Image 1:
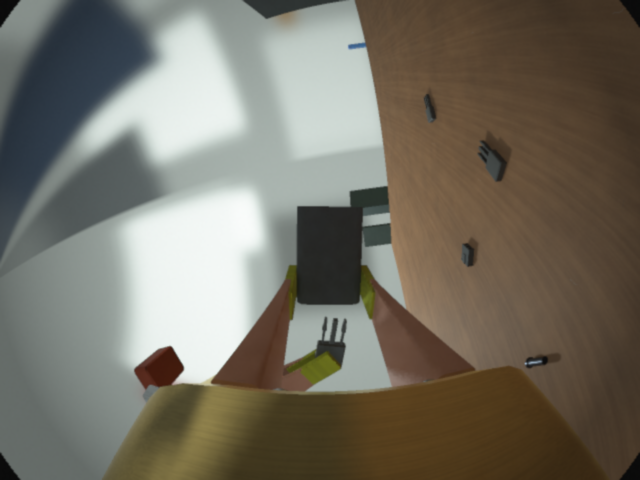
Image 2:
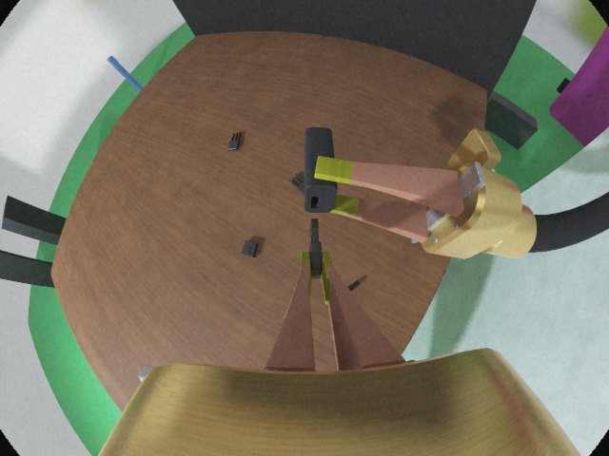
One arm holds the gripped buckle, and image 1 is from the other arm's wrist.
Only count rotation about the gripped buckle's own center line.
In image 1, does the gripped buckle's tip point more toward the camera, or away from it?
toward
